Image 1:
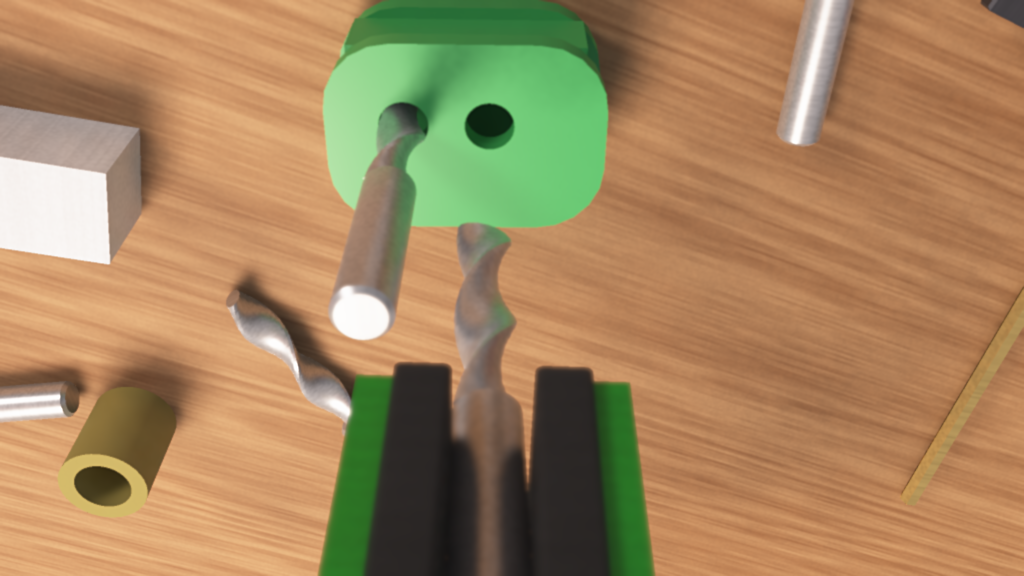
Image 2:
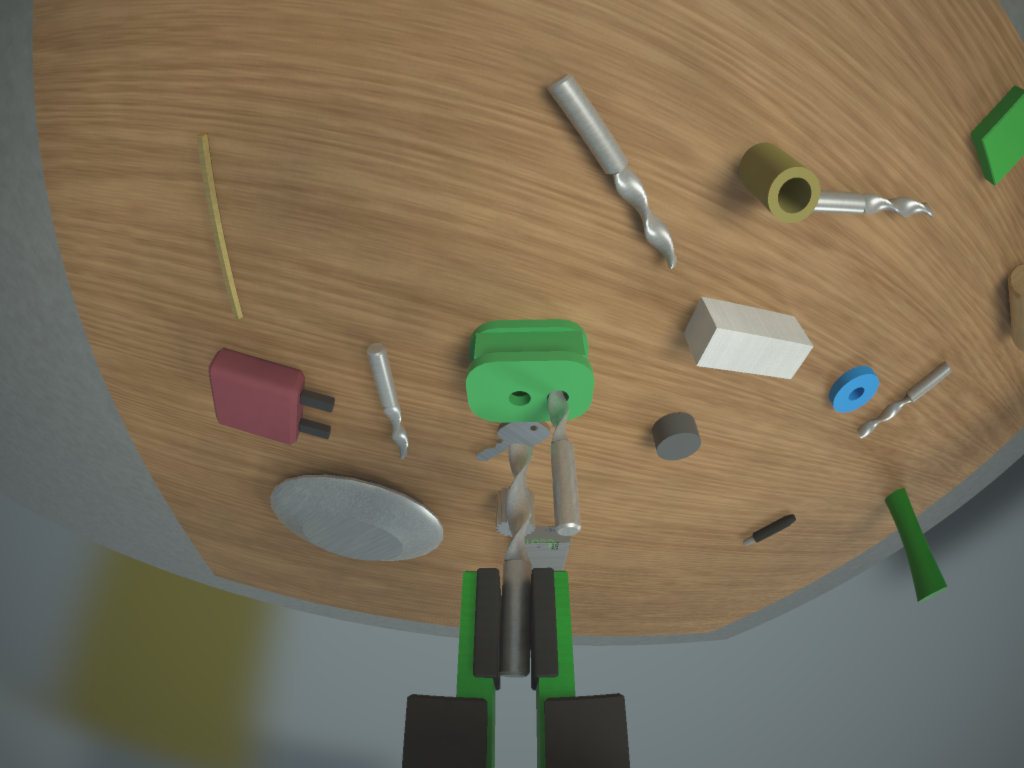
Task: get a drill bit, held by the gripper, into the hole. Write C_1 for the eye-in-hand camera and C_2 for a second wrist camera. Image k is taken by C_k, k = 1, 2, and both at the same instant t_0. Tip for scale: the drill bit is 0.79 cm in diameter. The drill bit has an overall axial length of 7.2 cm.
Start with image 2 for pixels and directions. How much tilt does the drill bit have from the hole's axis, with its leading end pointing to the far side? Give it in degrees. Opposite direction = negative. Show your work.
Leading end at (520, 447)
50 mm back along its center line: (516, 598)
If it were straight, that would be at (522, 597)
The difference has a component of 0.8 px to the far side
At about 1.07 px/mm, that's 0.8 / 1.07 = 0.7 mm
Its back end leans asin(0.7 / 50) = 1° that way, so its leading end points to the near side
So: -1
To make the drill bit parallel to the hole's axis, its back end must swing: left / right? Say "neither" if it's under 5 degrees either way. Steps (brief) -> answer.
Leading end at (520, 447)
50 mm back along its center line: (516, 598)
If it were straight, that would be at (522, 597)
The difference has a component of 6.1 px left
At about 3.76 px/mm, that's 6.1 / 3.76 = 1.6 mm
Its back end leans asin(1.6 / 50) = 2° that way, so its leading end points right
So: neither
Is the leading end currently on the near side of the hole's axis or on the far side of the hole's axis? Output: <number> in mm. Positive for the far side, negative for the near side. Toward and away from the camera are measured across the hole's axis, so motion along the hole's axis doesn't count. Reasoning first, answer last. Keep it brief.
Image 2: leading end at (520, 447), hole at (519, 398)
Image 1: leading end at (484, 234), hole at (489, 126)
Let g be the gap along the axis, d the offset away from image 2's camera, and s the offset to the right in image 2
s ≈ 0.2 mm
In image 2 it looks 15.8 mm out along the axis: 0.74 g + 0.67 d = 15.8
In image 1 it looks 15.4 mm out along the axis: 0.42 g - 0.91 d + 0.03 s = 15.4
Solving: g = 25.9 mm, d = -5.0 mm
So: -5.0
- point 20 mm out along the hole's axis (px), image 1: (486, 184)
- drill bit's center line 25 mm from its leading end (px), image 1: (485, 336)
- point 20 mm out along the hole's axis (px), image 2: (520, 442)
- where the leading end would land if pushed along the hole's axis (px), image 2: (520, 389)
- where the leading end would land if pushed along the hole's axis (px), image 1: (488, 155)
